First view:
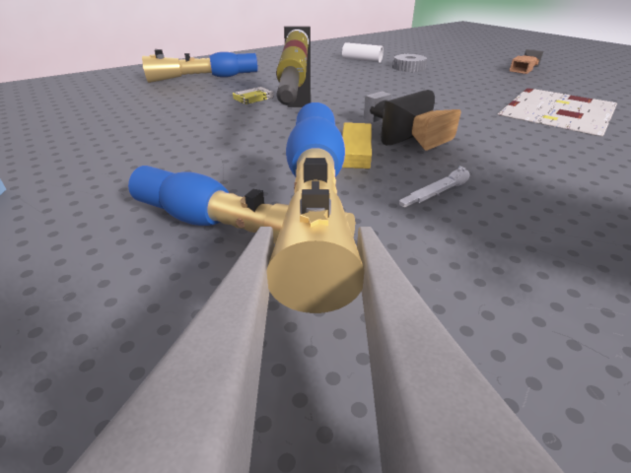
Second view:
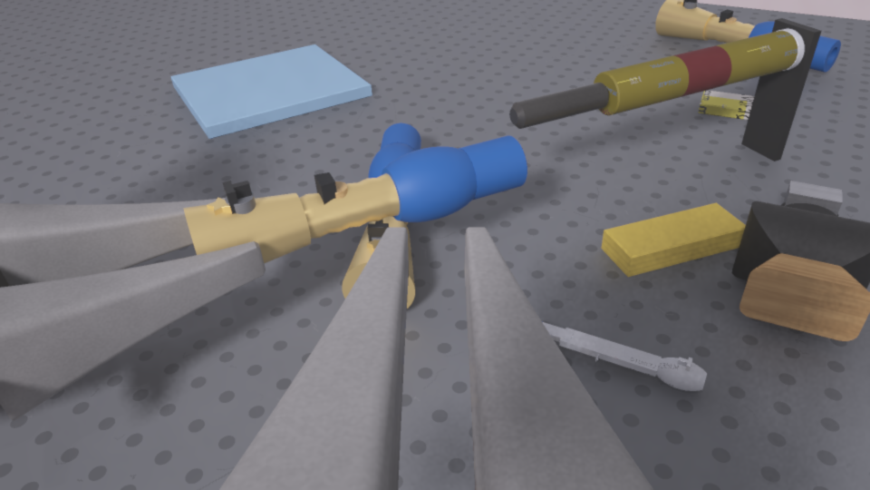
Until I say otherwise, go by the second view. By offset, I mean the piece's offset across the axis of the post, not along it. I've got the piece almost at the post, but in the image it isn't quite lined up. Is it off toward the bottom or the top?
bottom
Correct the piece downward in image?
No
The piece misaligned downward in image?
Yes
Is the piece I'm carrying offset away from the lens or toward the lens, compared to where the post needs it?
It's offset toward the lens.
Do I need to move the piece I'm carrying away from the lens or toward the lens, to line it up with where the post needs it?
I need to move it away from the lens.
